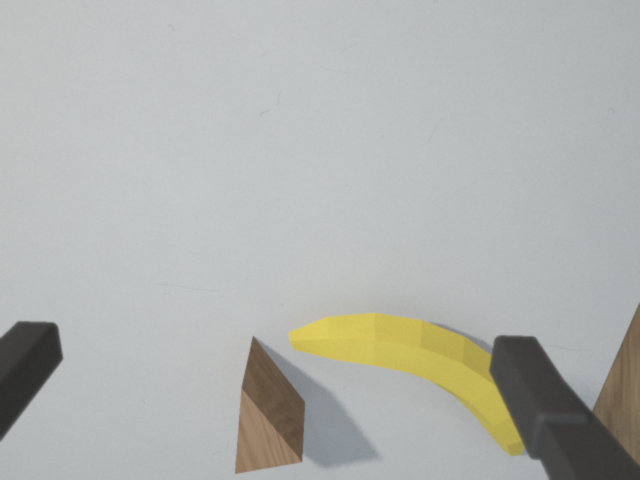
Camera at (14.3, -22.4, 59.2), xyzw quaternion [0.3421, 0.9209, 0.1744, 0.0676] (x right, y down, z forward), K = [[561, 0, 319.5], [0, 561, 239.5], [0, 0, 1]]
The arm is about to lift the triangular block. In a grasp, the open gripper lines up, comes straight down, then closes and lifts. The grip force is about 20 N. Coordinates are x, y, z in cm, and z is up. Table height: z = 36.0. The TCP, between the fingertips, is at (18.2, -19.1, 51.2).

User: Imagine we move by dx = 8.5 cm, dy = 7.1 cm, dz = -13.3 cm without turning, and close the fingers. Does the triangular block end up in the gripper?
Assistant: Yes.

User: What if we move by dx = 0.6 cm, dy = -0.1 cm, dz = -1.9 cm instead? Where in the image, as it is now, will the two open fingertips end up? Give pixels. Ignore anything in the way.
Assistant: (82, 302) and (437, 313)
